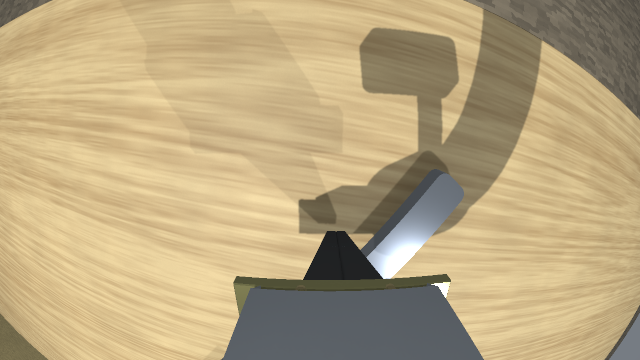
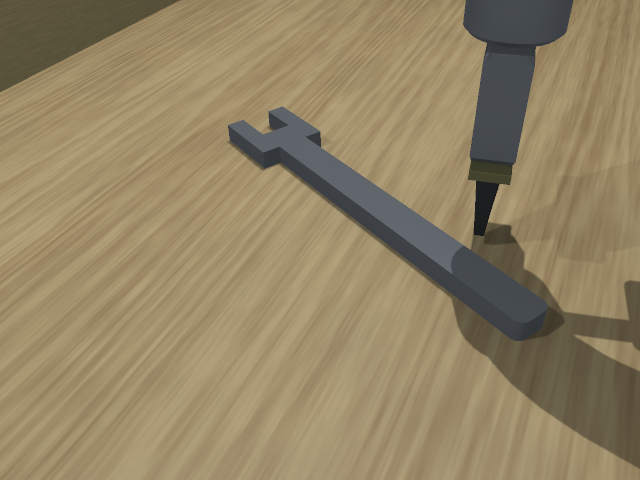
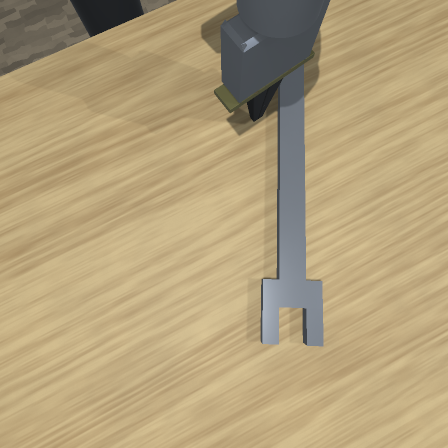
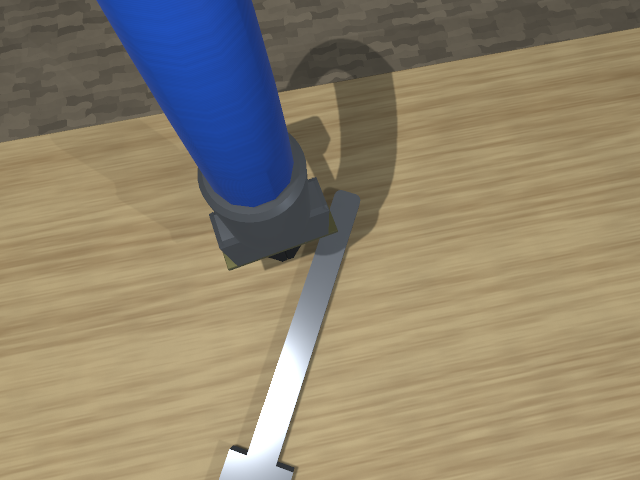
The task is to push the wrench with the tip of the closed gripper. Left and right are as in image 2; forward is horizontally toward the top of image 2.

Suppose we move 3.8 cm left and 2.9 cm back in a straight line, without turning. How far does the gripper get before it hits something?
About 1.8 cm
